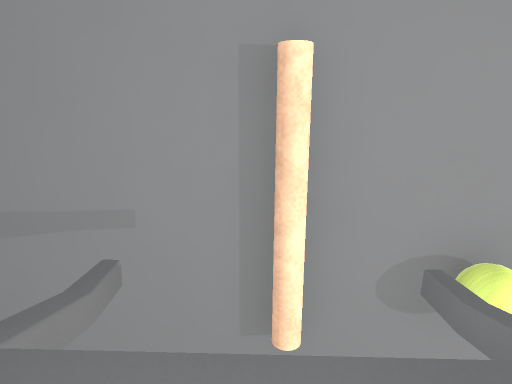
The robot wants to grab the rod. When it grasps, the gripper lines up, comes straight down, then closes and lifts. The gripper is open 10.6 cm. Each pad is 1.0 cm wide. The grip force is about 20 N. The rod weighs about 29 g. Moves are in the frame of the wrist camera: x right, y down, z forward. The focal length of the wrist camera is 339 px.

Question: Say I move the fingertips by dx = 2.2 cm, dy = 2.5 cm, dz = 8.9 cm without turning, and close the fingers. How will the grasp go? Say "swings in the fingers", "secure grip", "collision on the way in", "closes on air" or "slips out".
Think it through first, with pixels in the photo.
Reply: Open fingertips: (215, 278) and (387, 284)
Their height above the table: 0.9 cm
Way in: clear.
The fingers overlap it by 0.9 cm from their tips.
Width at the pads: 1.8 cm
Once gripped, the pads press on it about 5° from head-on.
Weight: about 29 g
Center of mass: (290, 207), 4.7 cm horizontally from the middle of where it's gripped
The pads can hold that.
Answer: secure grip

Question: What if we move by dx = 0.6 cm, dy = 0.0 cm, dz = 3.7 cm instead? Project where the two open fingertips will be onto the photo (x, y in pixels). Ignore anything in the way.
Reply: (167, 254) and (396, 261)

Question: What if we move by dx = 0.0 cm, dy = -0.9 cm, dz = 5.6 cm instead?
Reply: (164, 230) and (369, 236)

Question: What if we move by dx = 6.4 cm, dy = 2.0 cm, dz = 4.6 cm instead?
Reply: (292, 291) and (507, 297)
